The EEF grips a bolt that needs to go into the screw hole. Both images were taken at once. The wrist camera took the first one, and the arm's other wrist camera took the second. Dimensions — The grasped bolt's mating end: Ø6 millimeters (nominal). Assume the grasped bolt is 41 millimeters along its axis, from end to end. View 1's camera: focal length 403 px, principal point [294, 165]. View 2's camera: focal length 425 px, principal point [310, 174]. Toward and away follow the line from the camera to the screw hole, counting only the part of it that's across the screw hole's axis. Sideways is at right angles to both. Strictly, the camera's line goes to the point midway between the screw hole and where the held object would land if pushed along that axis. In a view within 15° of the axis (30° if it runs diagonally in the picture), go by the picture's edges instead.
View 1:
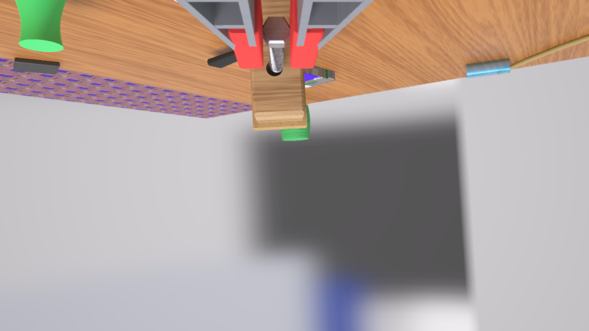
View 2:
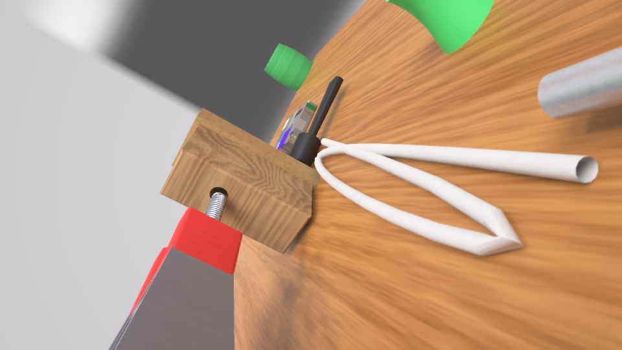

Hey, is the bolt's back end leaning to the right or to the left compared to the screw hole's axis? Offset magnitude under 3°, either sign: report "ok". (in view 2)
ok

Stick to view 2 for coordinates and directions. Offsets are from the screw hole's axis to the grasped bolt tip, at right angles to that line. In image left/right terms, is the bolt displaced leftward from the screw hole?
No

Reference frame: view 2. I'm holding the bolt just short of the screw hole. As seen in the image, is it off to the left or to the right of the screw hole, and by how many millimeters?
To the right, 0.6 mm

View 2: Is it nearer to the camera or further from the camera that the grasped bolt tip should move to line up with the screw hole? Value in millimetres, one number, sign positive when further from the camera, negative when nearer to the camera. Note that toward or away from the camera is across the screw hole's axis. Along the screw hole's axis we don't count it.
-1.2

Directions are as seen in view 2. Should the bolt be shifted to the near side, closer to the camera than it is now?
Yes

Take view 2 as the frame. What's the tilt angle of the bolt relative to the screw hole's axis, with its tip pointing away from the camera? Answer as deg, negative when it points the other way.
-1
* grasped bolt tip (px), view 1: [276, 66]
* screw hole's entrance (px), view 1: [274, 68]
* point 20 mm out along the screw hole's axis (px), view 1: [273, 54]
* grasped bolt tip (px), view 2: [219, 198]
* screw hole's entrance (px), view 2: [218, 195]
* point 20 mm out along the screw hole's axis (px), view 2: [206, 224]
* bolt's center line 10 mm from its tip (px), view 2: [214, 212]
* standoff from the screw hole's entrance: 0.2 mm
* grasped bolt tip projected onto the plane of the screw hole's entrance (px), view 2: [219, 198]
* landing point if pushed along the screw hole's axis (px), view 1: [276, 66]
